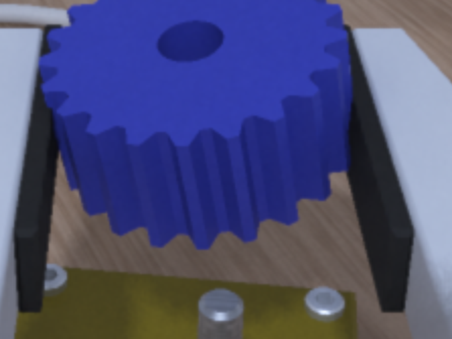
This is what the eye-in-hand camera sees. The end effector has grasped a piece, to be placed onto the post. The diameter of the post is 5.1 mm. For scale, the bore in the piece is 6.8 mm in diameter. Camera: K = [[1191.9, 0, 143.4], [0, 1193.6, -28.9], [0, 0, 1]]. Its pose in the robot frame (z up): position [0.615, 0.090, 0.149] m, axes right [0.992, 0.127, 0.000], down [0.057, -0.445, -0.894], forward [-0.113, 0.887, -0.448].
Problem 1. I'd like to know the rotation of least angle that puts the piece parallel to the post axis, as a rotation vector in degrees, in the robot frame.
[-8, 9, 0]
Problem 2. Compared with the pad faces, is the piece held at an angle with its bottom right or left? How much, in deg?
Right, 10°
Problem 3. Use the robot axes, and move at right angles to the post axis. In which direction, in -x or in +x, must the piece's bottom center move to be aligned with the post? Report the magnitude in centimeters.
+x, 0.21 cm
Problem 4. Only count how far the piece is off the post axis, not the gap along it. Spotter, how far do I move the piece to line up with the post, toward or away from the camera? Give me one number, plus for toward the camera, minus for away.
+1.5 mm
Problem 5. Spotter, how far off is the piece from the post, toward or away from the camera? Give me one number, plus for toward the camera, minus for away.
-1.5 mm
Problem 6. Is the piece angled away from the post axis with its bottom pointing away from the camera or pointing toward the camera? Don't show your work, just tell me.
Away
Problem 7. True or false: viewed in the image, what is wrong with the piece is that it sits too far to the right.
False
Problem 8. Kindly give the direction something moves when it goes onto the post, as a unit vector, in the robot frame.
[0.00, 0.00, -1.00]
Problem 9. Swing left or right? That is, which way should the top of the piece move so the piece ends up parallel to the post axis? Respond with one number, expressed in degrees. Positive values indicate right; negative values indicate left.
9
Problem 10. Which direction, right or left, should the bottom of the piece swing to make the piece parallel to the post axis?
Left
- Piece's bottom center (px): x=208, y=139
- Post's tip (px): x=221, y=300
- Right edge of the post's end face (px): x=238, y=301
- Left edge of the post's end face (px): x=204, y=299
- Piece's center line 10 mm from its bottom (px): x=194, y=66
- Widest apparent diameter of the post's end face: 34 px
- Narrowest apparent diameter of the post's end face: 23 px
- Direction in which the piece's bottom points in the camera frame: [0.17, 0.82, 0.54]
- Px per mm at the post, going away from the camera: 6.1
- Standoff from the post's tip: 2.08 cm
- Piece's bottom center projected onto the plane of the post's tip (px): x=204, y=291
